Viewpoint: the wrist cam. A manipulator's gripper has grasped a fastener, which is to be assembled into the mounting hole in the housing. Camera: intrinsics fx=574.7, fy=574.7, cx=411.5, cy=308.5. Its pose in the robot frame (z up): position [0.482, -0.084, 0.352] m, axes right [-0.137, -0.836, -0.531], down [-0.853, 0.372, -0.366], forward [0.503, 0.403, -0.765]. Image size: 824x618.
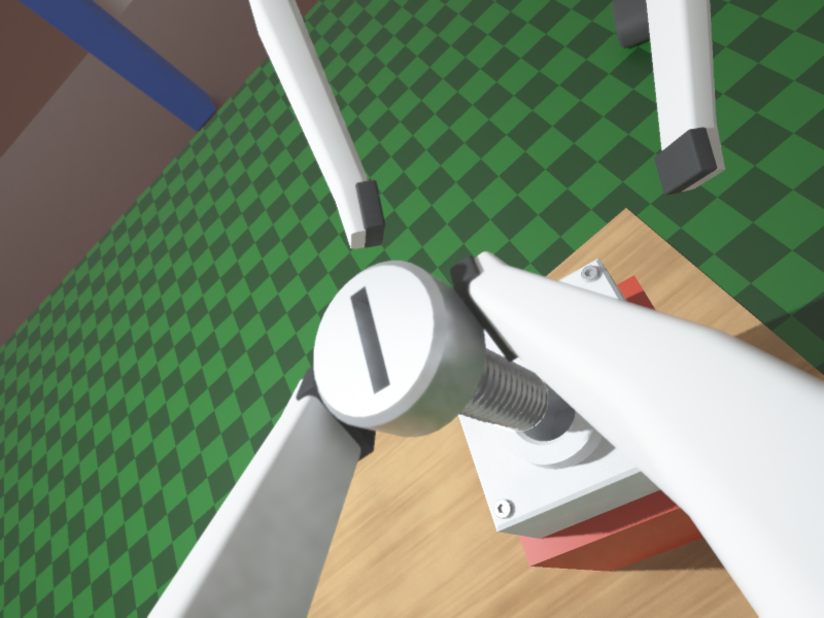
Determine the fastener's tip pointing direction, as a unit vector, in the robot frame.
[0.03, -0.09, -1.00]
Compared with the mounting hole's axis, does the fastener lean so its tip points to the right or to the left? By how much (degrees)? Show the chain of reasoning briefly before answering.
Tip at (520, 400)
50 mm back along its center line: (428, 362)
If it were straight, that would be at (442, 351)
The difference has a component of 14.3 px to the left
At about 3.59 px/mm, that's 14.3 / 3.59 = 4.0 mm
Its back end leans asin(4.0 / 50) = 5° that way, so its tip points to the right
So: right, 5°
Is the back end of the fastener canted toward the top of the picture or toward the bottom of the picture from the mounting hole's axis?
down
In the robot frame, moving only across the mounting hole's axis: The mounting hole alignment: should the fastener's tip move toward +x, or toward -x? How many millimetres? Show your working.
Move to the right ≈ 1.7 mm, along [-0.16, -0.99, 0.00]
Move toward the bottom of the picture ≈ -0.8 mm, along [-0.99, 0.16, 0.00]
x: 1.7 × -0.16 + -0.8 × -0.99 = 0.5 mm
So: +x, 0.5 mm
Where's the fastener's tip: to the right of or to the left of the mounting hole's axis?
left
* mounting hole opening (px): (542, 408)
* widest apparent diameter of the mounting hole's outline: 63 px
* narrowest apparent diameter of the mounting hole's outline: 60 px
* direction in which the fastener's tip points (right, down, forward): [0.60, 0.31, 0.74]
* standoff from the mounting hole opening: 14.9 mm
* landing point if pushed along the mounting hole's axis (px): (538, 411)
